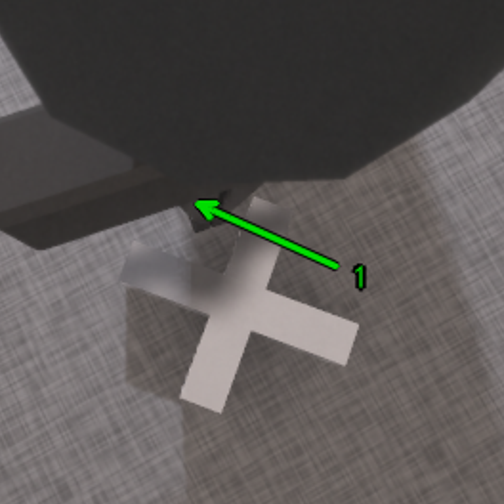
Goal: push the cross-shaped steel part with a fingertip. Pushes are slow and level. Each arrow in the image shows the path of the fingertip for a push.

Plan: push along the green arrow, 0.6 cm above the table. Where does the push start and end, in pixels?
From (335, 266) to (199, 204)

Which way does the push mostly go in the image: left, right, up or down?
left

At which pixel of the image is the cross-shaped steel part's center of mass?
(235, 304)

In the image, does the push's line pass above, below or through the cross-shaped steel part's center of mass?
Above it

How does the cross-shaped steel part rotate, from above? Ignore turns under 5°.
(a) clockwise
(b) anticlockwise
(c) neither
b
